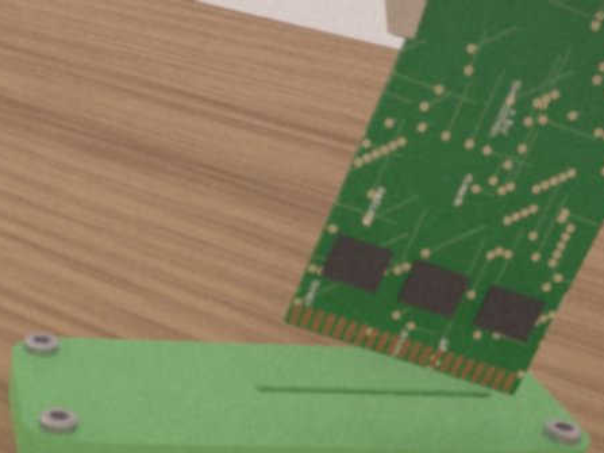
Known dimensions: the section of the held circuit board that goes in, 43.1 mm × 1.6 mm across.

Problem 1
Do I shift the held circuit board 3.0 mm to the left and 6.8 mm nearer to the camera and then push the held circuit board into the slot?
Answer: Not yet. That move goes the wrong way. Swing the held circuit board's top 13 degrees to the left and 5 degrees nearer to the camera, pivoting on its tip. Turn it 6 degrees anticlockwise, as seen from its top. Move the held circuit board 3.0 mm to the left and 6.8 mm further from the camera. Then slide it straight in.
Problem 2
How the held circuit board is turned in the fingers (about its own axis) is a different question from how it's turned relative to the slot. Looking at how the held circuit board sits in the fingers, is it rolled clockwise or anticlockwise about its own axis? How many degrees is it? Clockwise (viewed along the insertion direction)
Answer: 11 degrees anticlockwise
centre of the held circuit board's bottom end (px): (400, 358)
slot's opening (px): (375, 391)
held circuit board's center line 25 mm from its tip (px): (463, 225)
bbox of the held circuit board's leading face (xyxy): [284, 320, 512, 396]
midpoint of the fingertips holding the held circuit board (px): (548, 52)
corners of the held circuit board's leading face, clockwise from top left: (284, 320), (509, 392), (512, 396), (286, 323)
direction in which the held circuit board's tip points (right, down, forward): [-0.33, 0.86, 0.39]
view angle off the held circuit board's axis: 73 degrees
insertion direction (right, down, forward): [-0.10, 0.89, 0.44]
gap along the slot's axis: 9.9 mm
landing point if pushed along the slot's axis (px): (389, 410)
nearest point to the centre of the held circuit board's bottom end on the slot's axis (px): (385, 340)
